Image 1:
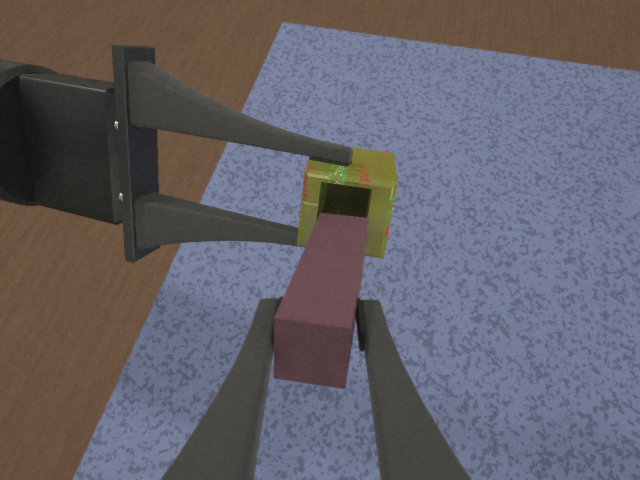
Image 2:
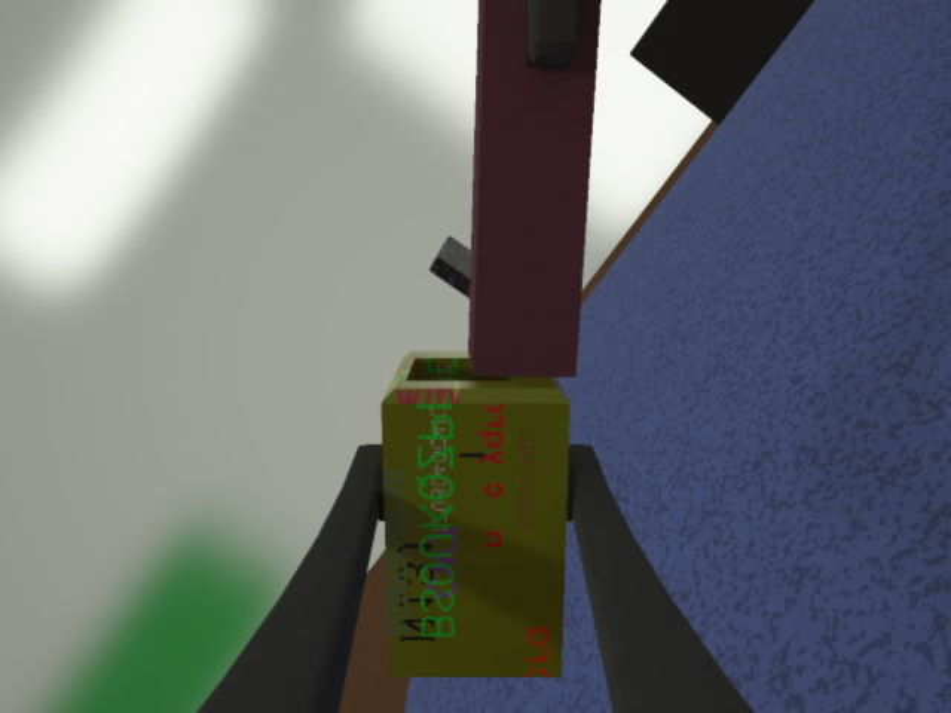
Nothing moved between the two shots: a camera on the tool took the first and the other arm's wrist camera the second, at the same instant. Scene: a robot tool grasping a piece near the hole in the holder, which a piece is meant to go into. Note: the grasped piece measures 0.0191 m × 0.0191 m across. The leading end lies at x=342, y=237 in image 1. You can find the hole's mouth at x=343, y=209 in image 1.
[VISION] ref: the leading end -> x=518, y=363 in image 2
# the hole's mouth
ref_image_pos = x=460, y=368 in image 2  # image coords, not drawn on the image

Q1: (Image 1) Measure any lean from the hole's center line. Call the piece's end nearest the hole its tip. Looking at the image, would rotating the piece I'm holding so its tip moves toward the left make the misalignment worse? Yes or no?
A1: No

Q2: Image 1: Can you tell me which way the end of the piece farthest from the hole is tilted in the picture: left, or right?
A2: Left

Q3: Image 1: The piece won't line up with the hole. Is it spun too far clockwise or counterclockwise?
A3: It's spun 3° too far counterclockwise.

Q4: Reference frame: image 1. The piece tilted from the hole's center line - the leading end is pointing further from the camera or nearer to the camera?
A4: Nearer

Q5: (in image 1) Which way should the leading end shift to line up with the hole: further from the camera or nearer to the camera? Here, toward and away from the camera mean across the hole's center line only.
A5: Nearer

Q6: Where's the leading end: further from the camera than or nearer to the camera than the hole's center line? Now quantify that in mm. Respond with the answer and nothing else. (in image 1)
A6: 11.3 mm further
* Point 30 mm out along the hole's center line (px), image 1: x=336, y=238
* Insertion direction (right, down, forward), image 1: [0.12, -0.38, 0.92]
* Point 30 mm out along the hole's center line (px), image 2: x=460, y=212
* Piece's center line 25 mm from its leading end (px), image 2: x=524, y=235
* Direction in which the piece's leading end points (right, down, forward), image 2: [-0.03, 0.97, 0.24]
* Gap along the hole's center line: 0.7 mm
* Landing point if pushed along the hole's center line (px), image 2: x=518, y=367
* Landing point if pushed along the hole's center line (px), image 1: x=342, y=236
